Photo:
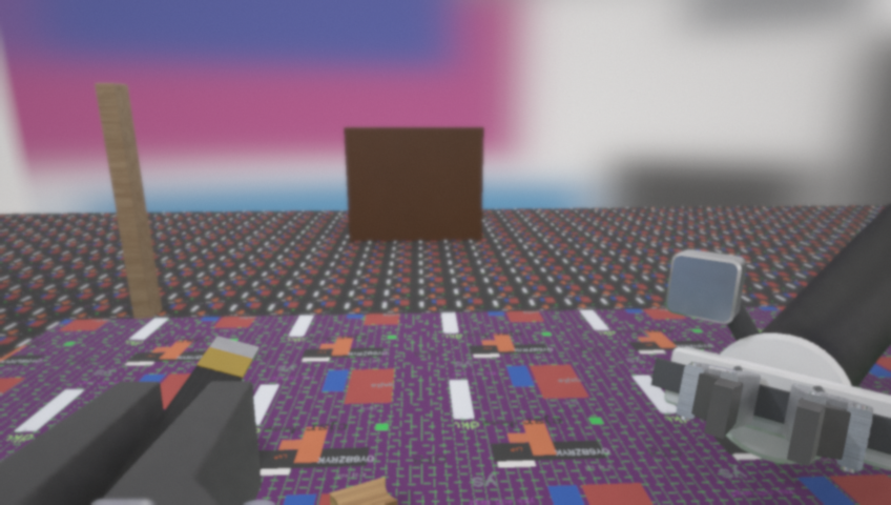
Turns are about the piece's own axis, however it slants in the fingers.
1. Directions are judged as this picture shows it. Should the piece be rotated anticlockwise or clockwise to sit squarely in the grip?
anticlockwise
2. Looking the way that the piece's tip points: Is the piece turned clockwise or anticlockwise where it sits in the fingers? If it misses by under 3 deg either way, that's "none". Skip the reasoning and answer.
clockwise
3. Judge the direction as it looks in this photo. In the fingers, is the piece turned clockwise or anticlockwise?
clockwise
